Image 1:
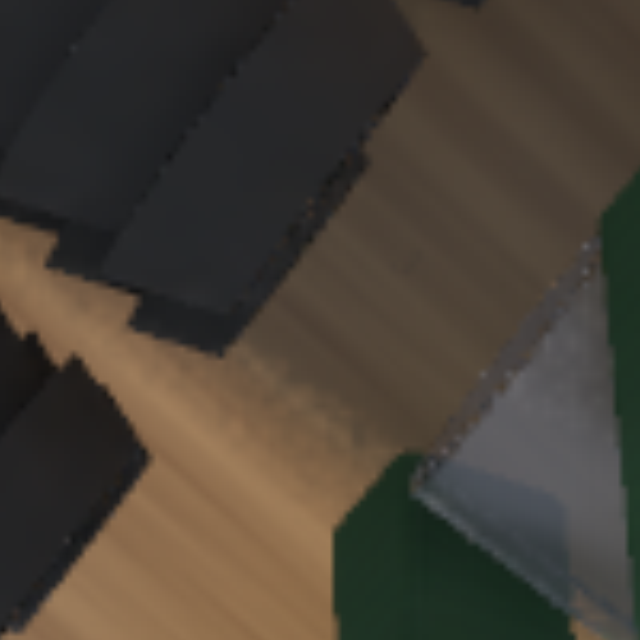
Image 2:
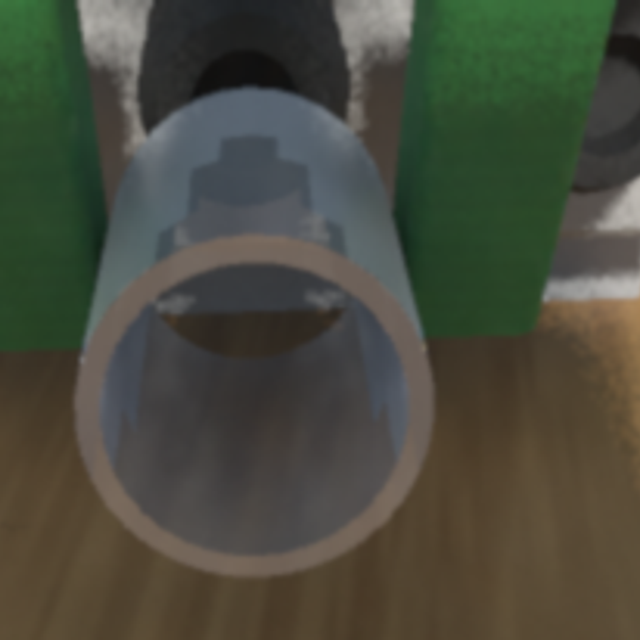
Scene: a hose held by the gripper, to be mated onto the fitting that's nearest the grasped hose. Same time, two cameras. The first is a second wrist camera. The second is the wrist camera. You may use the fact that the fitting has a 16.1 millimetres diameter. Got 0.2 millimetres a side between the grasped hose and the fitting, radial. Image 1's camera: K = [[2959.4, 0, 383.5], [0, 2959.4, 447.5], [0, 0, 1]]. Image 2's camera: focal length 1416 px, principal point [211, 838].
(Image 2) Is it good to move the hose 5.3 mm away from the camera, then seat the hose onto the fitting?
Not yet. That move goes the wrong way. Move the hose 5.3 mm toward the camera. Then push it straight on.
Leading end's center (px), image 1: [518, 344]
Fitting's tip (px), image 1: [296, 260]
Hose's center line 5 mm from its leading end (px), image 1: [594, 403]
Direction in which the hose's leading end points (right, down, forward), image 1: [-0.79, -0.61, -0.05]
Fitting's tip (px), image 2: [244, 111]
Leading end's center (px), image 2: [250, 241]
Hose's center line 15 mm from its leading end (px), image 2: [252, 325]
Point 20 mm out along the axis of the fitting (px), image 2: [248, 197]
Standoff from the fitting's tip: 11.9 mm
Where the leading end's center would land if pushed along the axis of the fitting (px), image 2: [248, 188]
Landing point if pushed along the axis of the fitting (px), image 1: [338, 207]
